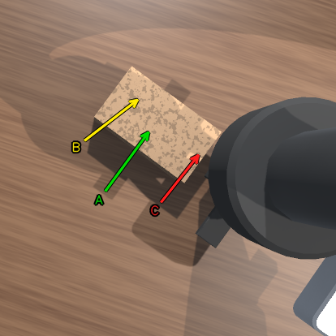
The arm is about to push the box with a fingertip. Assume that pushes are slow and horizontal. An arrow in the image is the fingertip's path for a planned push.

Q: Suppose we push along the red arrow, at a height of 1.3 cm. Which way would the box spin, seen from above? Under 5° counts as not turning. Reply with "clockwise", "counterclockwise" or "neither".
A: counterclockwise
